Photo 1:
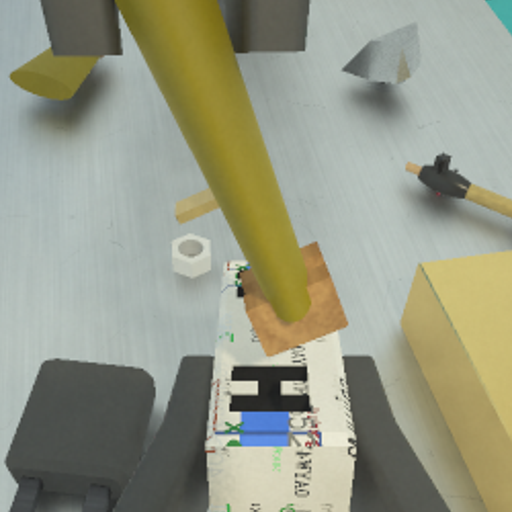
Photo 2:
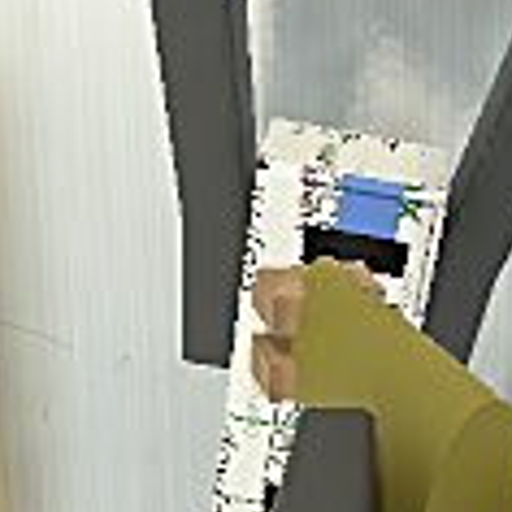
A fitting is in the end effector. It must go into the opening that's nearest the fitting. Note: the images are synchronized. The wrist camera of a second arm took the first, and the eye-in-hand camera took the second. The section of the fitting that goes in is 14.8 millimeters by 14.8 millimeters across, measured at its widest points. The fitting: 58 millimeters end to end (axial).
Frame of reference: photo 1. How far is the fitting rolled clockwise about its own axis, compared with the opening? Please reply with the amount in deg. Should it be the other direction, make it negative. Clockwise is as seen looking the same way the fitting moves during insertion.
-5.7
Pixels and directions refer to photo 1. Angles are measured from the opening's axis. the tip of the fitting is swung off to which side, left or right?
right
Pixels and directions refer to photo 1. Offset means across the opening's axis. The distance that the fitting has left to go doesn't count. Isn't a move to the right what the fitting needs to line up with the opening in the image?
No
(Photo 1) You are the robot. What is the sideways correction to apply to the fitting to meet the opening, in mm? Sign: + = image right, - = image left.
-5.7 mm
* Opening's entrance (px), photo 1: [269, 387]
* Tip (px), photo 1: [302, 322]
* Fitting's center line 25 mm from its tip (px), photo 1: [248, 193]
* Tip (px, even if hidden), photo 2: [303, 314]
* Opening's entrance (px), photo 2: [349, 283]
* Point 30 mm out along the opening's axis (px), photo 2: [339, 371]
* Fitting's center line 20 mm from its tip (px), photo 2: [352, 383]
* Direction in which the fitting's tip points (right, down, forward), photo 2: [-0.34, -0.54, 0.77]
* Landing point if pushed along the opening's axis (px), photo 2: [310, 274]
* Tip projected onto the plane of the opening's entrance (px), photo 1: [299, 388]
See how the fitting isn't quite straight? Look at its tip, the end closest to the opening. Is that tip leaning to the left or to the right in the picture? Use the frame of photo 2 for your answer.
Left
